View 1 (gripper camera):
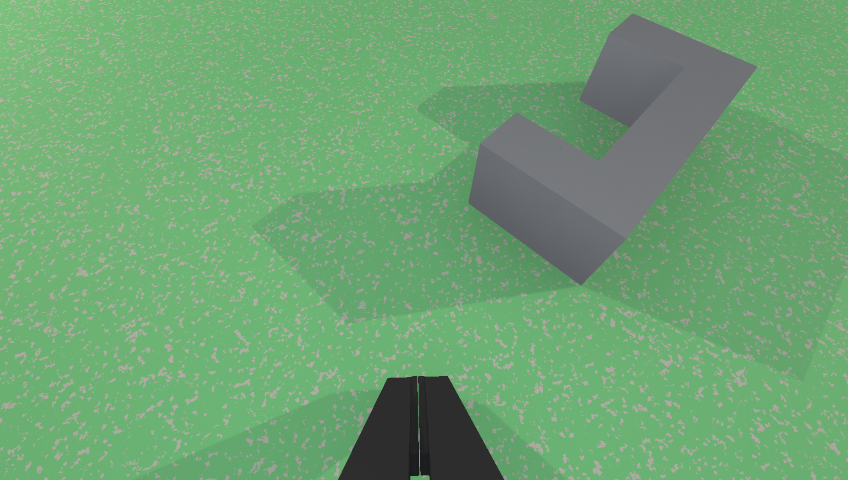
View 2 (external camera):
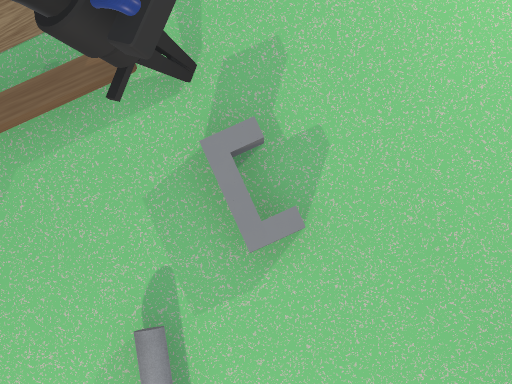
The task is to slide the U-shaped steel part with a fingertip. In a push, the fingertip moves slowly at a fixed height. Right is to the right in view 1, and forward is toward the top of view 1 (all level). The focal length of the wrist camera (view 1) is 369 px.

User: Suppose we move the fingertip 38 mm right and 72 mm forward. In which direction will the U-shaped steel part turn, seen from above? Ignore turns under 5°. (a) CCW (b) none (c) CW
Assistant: c
